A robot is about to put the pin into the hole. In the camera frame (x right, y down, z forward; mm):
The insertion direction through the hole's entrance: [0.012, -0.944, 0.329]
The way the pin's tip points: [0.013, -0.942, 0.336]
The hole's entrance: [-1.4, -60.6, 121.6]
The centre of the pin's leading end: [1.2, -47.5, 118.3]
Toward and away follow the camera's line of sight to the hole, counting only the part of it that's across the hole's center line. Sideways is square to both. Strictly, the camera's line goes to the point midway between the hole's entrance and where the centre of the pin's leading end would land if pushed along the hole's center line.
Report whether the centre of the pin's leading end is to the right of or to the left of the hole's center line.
right
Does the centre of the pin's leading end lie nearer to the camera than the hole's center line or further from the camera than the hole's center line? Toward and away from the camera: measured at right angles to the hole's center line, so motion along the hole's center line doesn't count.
further
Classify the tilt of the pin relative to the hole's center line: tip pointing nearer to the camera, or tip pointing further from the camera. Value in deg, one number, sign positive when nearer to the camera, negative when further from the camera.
-0.4
